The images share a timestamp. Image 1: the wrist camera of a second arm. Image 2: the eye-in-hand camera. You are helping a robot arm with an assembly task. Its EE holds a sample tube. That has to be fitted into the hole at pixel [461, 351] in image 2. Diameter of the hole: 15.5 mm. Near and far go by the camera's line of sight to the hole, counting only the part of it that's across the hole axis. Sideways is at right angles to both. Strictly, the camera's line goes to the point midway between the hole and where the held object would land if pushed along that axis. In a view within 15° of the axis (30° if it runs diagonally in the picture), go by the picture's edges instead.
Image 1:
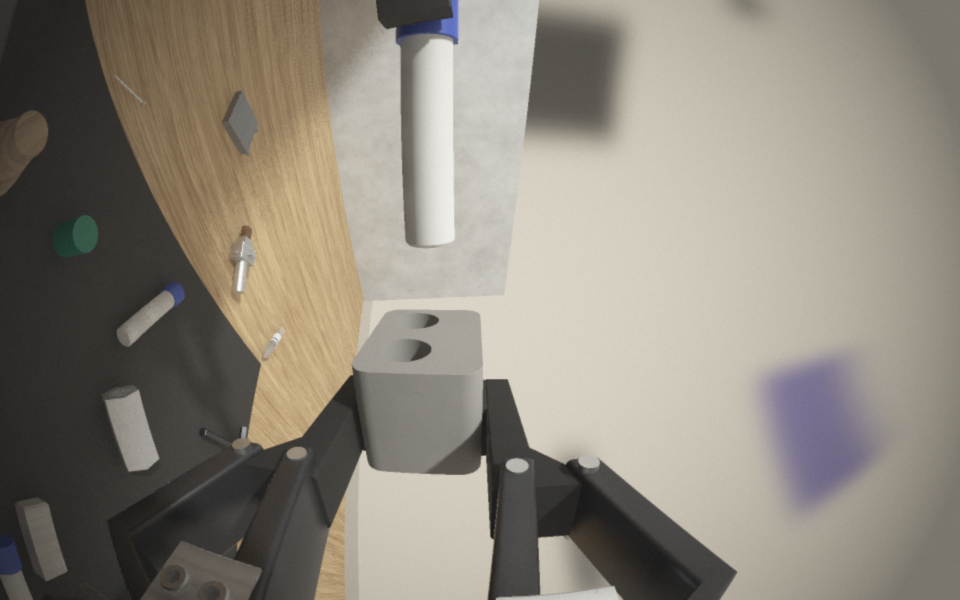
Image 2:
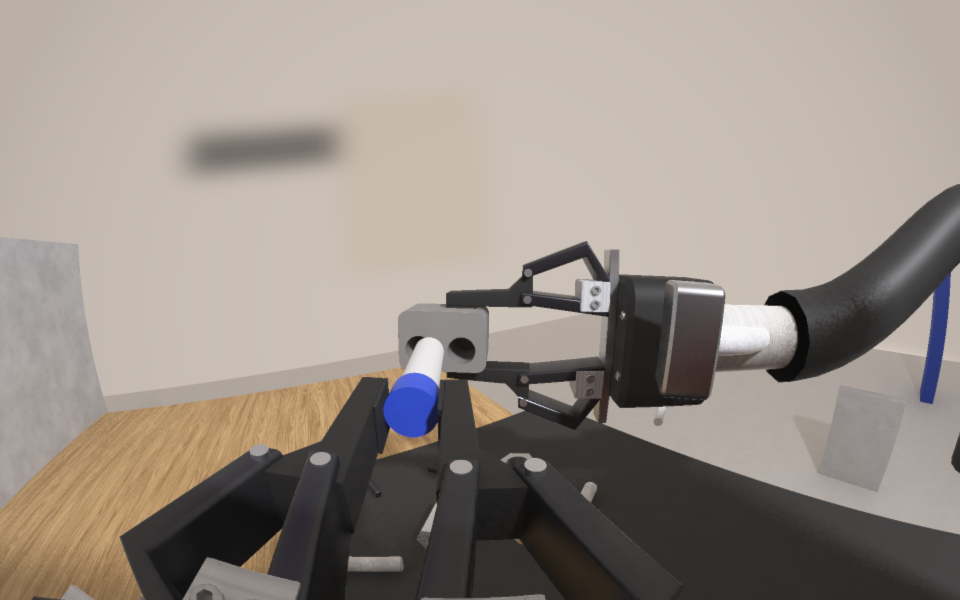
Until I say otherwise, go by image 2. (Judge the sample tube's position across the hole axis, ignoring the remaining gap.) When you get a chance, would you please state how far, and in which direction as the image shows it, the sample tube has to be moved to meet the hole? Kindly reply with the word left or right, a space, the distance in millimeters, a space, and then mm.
right 13.9 mm
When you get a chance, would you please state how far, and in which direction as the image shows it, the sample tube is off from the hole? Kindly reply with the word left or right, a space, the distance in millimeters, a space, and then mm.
left 13.9 mm
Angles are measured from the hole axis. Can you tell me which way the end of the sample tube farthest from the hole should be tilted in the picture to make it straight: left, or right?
Left
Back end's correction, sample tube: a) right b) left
b
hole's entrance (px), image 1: (403, 349)
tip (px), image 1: (430, 242)
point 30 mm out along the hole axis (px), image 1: (398, 240)
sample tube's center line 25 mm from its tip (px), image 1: (427, 154)
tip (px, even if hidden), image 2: (429, 351)
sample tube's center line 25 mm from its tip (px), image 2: (424, 367)
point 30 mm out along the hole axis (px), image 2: (454, 366)
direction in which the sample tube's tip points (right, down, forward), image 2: [-0.05, -0.13, 0.99]
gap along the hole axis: 27.7 mm
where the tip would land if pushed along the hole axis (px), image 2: (439, 338)
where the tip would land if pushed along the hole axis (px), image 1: (431, 333)
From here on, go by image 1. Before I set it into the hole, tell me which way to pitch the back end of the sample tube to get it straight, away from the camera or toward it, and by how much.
Away from the camera by 6°
